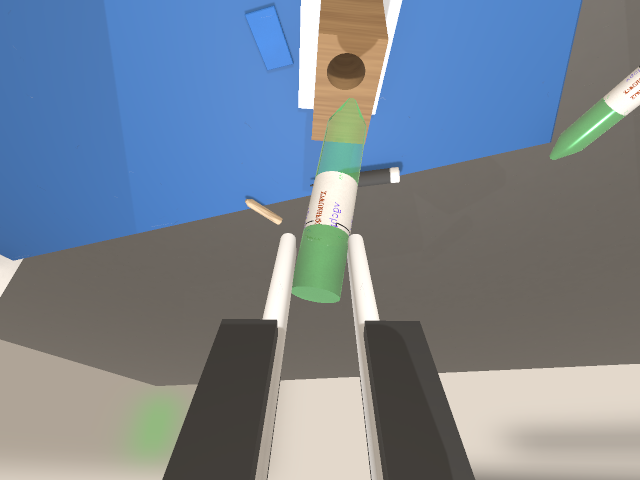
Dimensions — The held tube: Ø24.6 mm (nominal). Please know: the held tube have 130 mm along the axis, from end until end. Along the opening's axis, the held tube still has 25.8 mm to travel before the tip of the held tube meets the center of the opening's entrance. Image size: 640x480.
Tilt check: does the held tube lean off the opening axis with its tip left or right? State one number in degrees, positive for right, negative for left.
9
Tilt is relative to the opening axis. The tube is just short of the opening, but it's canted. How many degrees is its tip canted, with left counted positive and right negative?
-9°
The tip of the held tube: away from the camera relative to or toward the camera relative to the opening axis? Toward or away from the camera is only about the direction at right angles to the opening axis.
Away
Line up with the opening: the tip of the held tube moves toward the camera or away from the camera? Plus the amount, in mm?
4.9 mm toward
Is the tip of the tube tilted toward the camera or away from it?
toward
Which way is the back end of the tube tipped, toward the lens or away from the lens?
Away from the lens
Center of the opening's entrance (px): (346, 72)
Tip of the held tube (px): (351, 101)
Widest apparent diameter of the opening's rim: 39 px
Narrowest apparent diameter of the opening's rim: 36 px
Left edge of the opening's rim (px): (326, 73)
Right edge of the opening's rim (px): (365, 71)
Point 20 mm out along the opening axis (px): (346, 89)
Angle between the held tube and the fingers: 37 deg
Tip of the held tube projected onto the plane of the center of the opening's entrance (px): (351, 78)
